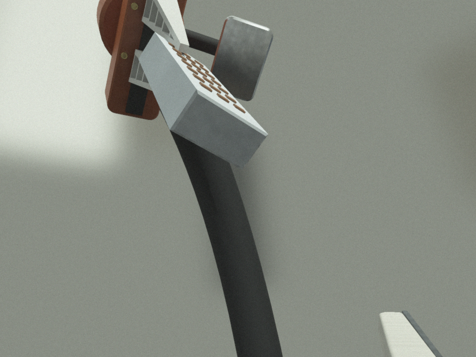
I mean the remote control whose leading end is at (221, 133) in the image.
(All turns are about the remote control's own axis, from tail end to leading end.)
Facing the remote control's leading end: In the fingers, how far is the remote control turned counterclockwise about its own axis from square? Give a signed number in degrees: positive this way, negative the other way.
-18
